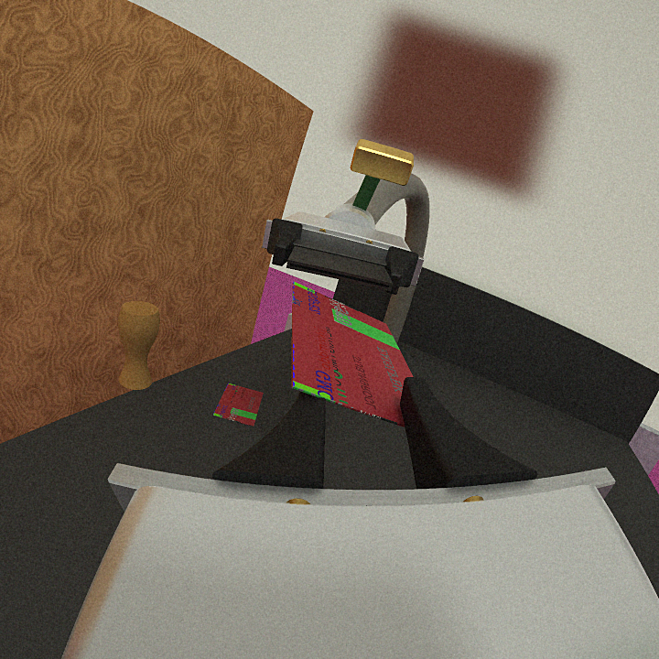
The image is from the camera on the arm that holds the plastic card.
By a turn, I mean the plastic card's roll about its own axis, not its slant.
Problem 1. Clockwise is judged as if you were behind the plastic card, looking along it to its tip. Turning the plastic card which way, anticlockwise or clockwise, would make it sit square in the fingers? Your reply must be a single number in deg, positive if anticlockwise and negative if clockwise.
25

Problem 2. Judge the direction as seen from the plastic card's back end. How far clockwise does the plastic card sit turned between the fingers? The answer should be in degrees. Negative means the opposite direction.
25

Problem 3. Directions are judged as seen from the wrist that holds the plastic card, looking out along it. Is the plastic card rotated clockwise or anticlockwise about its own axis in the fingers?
Clockwise

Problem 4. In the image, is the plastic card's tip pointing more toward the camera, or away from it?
Away

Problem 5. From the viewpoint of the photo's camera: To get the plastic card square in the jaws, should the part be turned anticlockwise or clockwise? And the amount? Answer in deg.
25 degrees anticlockwise
